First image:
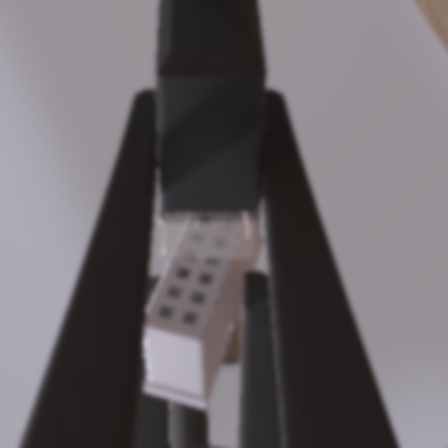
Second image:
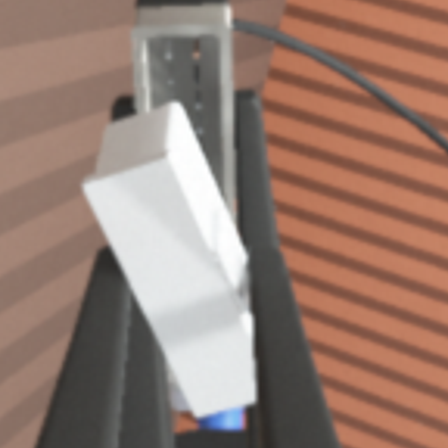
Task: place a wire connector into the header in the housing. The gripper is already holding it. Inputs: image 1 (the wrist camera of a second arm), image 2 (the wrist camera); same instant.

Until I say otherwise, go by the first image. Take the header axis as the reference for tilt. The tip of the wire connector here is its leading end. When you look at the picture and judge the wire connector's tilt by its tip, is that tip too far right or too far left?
The tip is too far left.
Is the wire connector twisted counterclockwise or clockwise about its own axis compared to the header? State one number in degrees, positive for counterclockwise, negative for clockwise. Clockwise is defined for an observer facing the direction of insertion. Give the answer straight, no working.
19.0
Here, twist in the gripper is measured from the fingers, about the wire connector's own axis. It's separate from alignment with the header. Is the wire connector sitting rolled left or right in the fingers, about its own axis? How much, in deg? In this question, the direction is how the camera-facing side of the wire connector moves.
Left, 21.8°
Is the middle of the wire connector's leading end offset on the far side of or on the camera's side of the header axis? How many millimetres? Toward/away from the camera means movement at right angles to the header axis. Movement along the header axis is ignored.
Camera's side, 2.6 mm
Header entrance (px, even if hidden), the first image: (208, 165)
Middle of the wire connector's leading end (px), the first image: (205, 248)
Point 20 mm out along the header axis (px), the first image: (208, 244)
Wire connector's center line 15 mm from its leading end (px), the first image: (208, 302)
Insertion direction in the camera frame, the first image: [0.00, -0.84, -0.55]
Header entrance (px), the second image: (186, 147)
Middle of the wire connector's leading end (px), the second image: (189, 222)
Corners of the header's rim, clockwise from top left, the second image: (142, 37), (220, 34), (226, 248), (155, 250)
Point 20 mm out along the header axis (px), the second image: (185, 214)
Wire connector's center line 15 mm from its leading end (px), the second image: (184, 283)
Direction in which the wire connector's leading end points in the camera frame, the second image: [0.06, -0.46, 0.89]
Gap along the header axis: 18.1 mm
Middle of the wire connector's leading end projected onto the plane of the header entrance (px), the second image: (190, 162)
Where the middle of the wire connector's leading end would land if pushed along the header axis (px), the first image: (205, 176)
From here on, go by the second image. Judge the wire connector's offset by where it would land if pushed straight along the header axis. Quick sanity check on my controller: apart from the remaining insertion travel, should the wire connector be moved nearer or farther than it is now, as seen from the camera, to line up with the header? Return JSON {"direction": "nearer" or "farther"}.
{"direction": "nearer"}
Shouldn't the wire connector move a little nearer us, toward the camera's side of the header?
Yes
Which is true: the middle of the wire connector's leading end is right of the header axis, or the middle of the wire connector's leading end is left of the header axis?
Right
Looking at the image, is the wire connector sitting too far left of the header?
No
